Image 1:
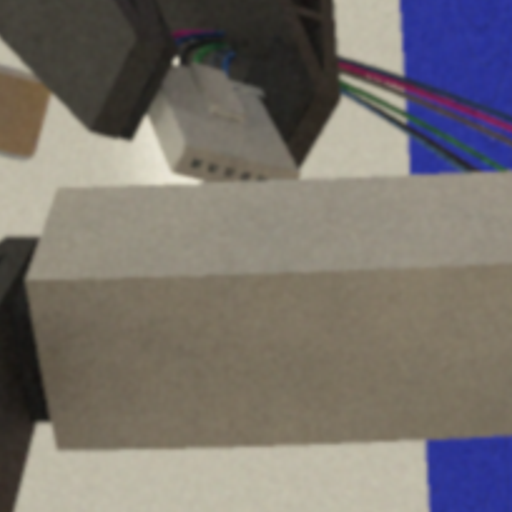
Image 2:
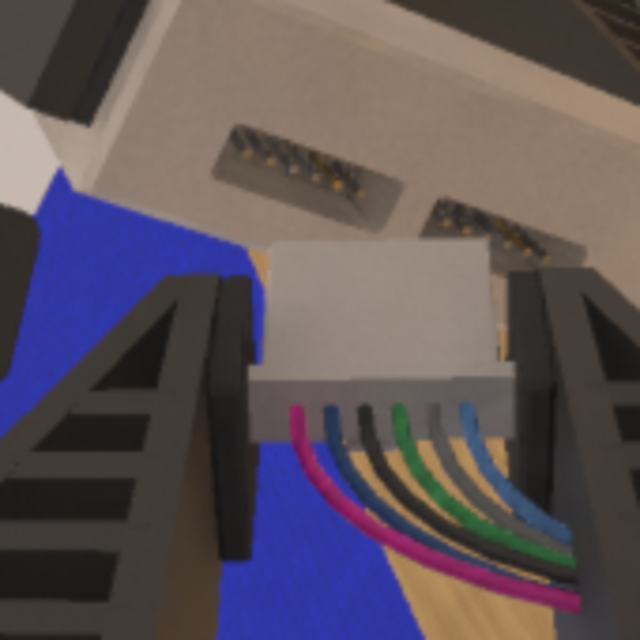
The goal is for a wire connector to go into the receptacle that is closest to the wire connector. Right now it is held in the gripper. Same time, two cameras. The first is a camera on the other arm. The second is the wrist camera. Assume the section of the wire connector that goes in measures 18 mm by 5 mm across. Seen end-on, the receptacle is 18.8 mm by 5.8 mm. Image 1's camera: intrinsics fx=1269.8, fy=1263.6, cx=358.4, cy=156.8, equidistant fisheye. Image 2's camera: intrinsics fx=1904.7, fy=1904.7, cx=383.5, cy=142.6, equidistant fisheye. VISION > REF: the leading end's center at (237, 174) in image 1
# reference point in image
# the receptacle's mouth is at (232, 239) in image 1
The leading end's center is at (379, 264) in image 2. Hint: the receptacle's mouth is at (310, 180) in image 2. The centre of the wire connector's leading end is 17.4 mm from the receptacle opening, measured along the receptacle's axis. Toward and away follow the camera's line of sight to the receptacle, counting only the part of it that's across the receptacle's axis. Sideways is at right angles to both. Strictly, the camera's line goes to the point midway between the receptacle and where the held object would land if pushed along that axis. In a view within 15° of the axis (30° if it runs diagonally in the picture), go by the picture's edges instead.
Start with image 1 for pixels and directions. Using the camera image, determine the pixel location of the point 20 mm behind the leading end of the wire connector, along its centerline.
(198, 94)
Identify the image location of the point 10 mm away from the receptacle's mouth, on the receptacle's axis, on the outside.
(235, 200)
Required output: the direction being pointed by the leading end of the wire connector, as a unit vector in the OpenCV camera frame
[0.35, 0.57, -0.75]
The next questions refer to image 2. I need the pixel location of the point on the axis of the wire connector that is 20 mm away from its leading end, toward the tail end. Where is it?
(381, 396)
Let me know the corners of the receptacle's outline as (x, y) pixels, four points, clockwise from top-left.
(235, 120), (407, 182), (380, 236), (207, 177)
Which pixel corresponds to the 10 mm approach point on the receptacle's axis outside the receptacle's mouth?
(348, 227)
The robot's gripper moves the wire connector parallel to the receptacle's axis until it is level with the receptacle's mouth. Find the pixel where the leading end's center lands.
(310, 180)
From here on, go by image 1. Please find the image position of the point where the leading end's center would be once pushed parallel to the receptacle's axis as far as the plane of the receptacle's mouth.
(232, 239)
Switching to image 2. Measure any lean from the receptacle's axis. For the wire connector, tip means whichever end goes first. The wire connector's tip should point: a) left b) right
a
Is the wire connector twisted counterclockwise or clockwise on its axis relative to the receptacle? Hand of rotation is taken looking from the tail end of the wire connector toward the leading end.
counterclockwise
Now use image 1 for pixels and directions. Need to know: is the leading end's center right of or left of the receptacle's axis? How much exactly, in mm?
0.0 mm
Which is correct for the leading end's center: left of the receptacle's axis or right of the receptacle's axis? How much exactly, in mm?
0.0 mm
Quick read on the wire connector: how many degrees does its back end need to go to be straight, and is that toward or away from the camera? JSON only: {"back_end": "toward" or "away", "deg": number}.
{"back_end": "away", "deg": 9}
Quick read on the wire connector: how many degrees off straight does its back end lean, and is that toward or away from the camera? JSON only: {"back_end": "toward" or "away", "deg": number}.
{"back_end": "toward", "deg": 9}
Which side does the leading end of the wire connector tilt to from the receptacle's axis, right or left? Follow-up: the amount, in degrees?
right, 19 degrees
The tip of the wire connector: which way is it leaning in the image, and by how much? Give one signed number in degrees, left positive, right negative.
-19°
